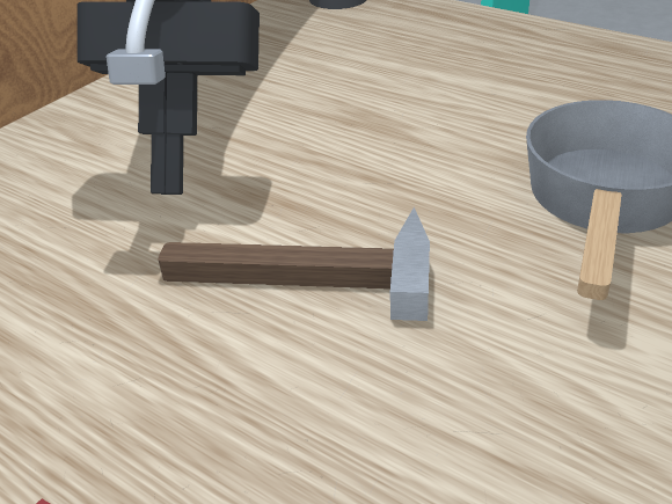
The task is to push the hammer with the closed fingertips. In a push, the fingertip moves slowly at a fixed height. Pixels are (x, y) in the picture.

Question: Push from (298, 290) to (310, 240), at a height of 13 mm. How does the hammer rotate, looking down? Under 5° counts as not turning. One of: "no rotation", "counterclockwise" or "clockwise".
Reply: clockwise
